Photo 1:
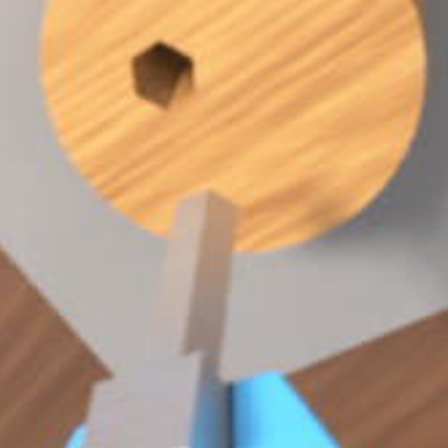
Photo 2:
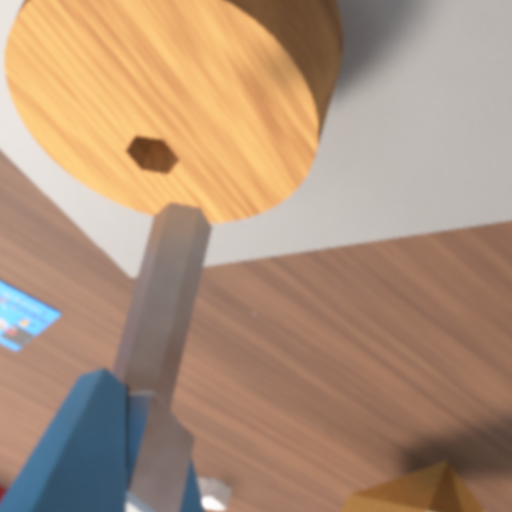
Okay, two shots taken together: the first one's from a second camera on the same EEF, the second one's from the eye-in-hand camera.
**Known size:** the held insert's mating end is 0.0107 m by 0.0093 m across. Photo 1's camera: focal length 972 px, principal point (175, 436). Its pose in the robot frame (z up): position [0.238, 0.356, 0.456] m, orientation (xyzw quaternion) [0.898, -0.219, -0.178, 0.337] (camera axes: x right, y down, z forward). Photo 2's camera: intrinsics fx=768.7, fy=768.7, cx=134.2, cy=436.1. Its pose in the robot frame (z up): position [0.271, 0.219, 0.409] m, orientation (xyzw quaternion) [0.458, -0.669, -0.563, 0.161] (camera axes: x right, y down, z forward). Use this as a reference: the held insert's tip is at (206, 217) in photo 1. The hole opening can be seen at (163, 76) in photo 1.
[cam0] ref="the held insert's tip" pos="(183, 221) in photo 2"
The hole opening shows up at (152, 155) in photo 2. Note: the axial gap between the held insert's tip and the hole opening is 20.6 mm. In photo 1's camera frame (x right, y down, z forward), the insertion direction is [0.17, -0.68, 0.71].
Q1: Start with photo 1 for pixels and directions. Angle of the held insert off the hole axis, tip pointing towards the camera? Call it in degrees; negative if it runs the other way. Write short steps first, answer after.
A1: Tip at (206, 217)
30 mm back along its center line: (185, 354)
If it were straight, that would be at (172, 339)
The difference has a component of 11.0 px away from the camera
At about 5.92 px/mm, that's 11.0 / 5.92 = 1.9 mm
Its tail end leans asin(1.9 / 30) = 4° that way, so its tip points towards the camera
Final answer: 4
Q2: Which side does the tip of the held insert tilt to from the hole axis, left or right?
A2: left
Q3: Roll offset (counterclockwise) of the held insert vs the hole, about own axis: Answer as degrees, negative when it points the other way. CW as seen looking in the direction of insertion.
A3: -8
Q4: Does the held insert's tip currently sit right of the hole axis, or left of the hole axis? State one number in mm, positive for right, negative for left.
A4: 13.6
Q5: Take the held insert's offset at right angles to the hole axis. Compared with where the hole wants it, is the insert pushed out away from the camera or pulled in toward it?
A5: Pushed out
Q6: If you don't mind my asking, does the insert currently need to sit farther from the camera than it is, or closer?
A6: closer
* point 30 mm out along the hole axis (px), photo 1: (123, 168)
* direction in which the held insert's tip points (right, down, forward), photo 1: [0.12, -0.75, 0.66]
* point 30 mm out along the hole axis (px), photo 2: (106, 279)
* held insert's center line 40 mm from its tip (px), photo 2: (133, 420)
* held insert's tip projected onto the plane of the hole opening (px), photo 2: (213, 132)
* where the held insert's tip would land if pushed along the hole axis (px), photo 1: (225, 153)
